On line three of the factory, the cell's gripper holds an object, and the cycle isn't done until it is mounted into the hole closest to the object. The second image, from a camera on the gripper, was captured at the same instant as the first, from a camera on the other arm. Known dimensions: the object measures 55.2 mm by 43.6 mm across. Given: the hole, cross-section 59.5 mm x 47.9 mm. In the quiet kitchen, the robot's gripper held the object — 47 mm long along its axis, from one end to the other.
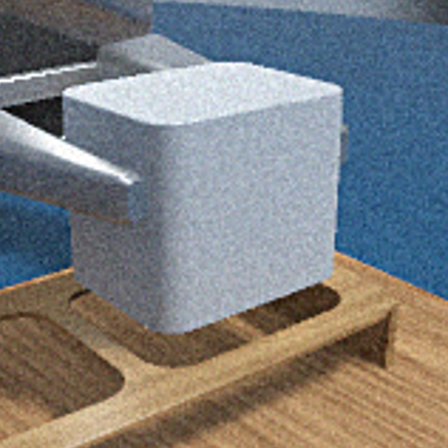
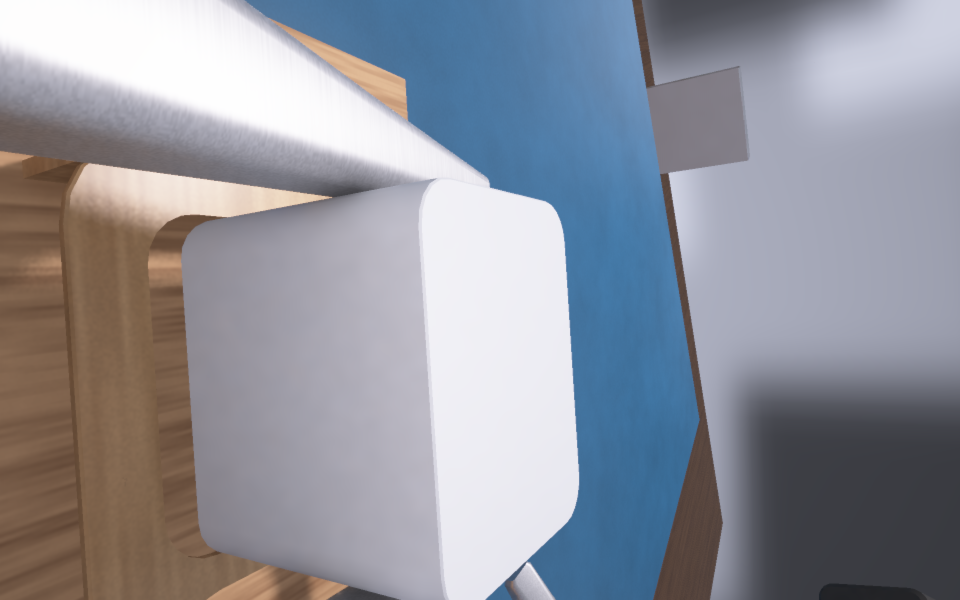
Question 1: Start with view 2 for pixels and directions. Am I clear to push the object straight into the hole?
Yes. It's lined up and straight, so slide it straight in.
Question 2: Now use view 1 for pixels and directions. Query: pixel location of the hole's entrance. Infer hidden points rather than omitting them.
x=205, y=299
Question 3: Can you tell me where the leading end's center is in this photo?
x=203, y=273
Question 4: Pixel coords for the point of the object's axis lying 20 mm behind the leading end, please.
x=203, y=198
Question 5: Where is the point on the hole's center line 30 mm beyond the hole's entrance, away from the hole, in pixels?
x=205, y=185
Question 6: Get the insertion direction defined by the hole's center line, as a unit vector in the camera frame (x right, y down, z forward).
[0.03, 0.90, 0.44]
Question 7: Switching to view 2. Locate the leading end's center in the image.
x=296, y=372
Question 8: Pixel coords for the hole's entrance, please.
x=276, y=372
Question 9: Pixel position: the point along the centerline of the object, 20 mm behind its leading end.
x=377, y=373
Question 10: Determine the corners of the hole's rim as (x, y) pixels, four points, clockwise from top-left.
x=144, y=209, x=351, y=228, x=368, y=485, x=168, y=577
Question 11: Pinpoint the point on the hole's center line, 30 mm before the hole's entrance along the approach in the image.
x=396, y=374
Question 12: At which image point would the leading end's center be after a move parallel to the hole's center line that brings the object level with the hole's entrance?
x=272, y=371
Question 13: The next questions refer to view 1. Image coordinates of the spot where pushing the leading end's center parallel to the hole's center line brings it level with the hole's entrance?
x=203, y=297
